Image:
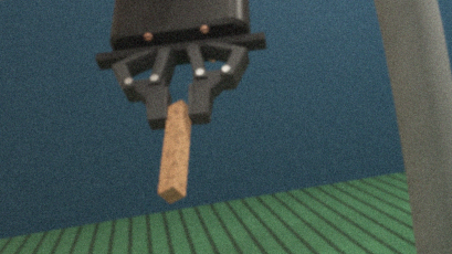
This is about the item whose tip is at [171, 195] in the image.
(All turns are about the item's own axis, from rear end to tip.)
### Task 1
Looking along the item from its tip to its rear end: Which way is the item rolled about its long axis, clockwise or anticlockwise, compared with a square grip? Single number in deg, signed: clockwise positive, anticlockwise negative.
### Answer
-26
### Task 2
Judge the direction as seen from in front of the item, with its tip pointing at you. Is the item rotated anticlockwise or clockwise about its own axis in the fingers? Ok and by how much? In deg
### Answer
26 degrees anticlockwise
